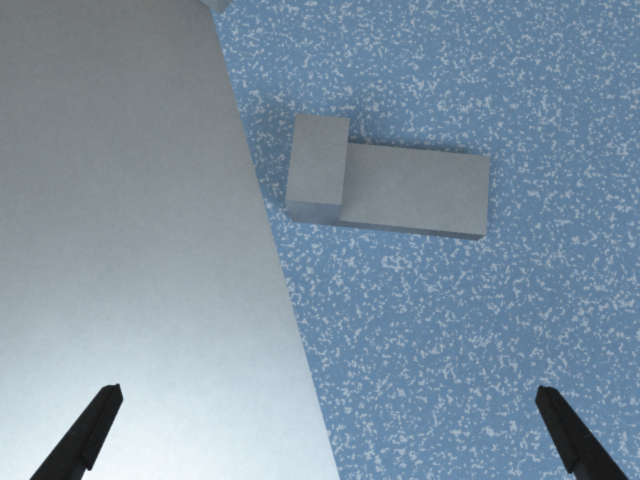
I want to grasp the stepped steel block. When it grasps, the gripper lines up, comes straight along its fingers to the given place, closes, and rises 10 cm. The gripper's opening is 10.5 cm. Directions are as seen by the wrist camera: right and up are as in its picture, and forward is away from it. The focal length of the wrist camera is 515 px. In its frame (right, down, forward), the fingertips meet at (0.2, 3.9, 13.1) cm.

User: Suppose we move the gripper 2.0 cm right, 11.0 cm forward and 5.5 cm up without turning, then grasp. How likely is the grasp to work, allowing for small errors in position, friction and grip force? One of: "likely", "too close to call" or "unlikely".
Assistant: too close to call

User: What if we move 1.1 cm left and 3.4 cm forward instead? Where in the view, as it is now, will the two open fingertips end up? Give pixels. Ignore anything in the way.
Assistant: (129, 360) and (457, 361)

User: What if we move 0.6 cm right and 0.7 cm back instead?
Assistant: (135, 399) and (572, 401)

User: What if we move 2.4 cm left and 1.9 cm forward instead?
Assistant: (65, 371) and (425, 373)

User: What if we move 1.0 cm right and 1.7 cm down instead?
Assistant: (160, 457) and (575, 459)

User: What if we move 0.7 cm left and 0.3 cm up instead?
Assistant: (94, 378) and (508, 380)

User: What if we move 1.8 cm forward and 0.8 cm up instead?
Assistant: (145, 344) and (510, 345)

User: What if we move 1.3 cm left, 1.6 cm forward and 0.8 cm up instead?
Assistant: (99, 345) and (467, 346)
